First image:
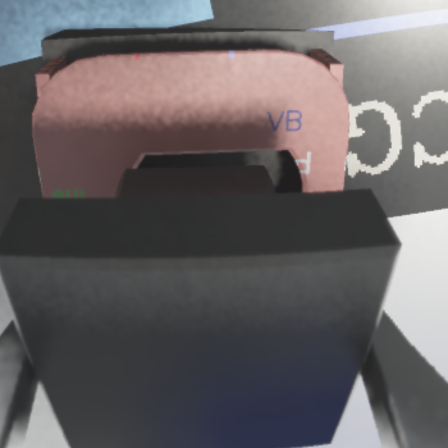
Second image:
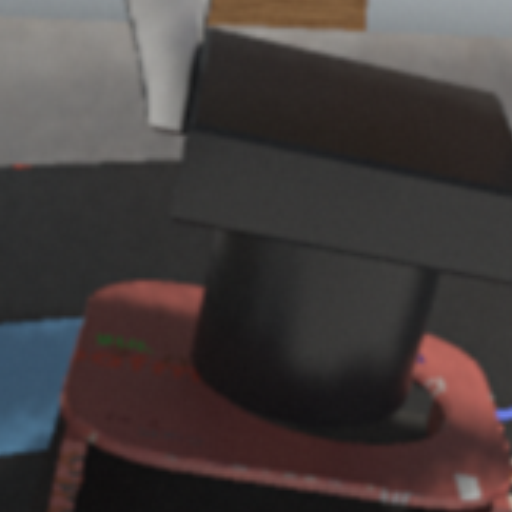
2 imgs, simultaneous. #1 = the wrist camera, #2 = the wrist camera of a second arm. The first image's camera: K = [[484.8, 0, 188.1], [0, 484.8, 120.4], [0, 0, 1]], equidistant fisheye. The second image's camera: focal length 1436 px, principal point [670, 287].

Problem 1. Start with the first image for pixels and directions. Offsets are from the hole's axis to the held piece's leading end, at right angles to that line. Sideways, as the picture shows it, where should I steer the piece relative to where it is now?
Further right
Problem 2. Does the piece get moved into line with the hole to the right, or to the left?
right
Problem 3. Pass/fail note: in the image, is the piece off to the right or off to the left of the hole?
Off to the left
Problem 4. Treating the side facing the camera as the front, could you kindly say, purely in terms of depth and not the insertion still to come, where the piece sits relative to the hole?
In front of it
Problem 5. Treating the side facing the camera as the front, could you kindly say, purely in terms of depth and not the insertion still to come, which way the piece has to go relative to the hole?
Toward the back
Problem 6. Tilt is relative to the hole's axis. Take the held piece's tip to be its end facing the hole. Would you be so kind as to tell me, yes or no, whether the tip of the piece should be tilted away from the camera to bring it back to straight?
Yes
